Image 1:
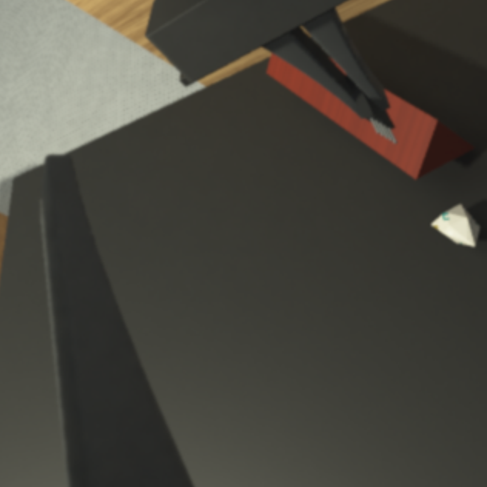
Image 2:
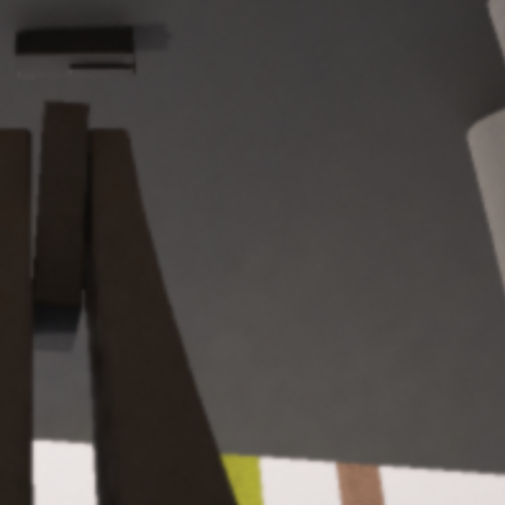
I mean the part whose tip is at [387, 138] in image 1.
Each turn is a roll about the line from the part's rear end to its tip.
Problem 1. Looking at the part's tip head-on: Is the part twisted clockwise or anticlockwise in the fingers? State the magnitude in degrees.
4 deg anticlockwise
